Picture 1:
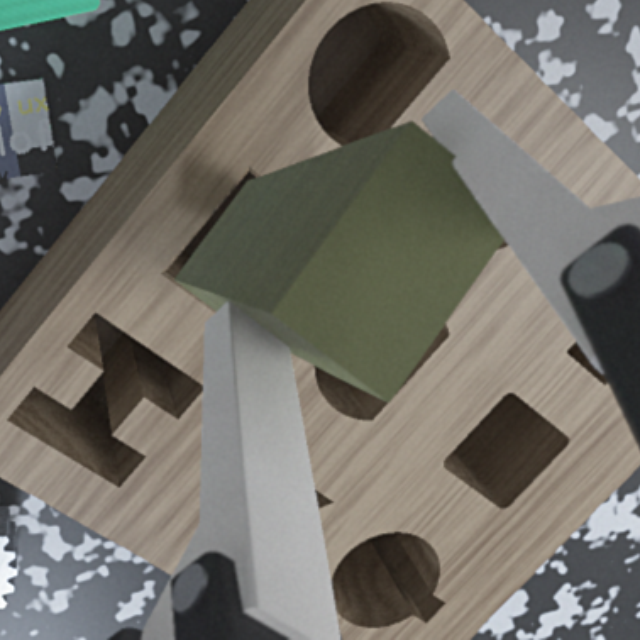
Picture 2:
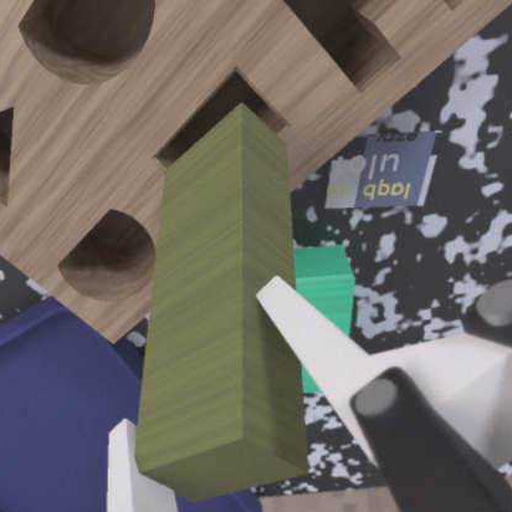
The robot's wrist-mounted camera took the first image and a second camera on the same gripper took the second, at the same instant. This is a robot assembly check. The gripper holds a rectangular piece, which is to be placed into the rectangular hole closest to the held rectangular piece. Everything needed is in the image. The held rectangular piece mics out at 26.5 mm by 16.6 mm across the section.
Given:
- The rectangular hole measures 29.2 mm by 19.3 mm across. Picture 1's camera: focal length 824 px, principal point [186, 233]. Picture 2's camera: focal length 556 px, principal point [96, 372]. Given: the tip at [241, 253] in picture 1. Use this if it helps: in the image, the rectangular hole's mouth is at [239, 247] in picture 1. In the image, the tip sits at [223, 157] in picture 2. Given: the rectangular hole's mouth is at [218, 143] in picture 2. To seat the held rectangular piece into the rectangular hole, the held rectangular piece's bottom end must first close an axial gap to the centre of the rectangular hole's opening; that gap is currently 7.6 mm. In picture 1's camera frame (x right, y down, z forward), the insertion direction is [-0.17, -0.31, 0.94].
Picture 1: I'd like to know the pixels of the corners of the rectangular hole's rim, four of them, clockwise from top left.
[249, 171], [312, 222], [229, 319], [165, 272]
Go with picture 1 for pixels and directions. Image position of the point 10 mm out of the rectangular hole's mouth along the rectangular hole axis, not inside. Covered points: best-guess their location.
[249, 262]
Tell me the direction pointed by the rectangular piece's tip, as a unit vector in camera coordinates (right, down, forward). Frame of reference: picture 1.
[-0.13, 0.01, 0.99]
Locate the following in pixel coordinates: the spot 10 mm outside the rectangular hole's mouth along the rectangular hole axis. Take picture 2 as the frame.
[218, 155]
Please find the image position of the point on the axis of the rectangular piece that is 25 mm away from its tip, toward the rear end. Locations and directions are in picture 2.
[221, 225]
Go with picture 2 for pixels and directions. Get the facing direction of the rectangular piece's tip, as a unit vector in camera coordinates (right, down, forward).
[0.13, -0.84, 0.52]
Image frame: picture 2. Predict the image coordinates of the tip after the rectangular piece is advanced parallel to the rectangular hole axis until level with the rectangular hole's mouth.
[223, 148]
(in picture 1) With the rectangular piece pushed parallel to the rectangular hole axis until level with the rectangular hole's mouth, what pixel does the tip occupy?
[233, 241]
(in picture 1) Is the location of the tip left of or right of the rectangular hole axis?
left
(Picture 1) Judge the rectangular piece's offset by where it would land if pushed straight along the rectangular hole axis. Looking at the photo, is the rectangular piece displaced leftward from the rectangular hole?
Yes
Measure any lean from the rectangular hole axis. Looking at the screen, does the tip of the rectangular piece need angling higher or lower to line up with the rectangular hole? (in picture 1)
Higher
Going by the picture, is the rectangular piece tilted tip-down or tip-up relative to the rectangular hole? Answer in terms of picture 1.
tip-down
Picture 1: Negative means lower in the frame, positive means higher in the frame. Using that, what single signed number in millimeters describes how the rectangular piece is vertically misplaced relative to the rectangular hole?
+1.4 mm
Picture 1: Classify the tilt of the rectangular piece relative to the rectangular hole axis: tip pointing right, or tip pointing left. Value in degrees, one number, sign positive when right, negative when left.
1
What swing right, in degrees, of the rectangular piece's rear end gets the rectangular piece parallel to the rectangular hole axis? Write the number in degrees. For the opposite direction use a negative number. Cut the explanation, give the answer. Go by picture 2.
1
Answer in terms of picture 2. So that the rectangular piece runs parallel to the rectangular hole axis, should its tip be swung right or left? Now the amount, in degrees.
1° left
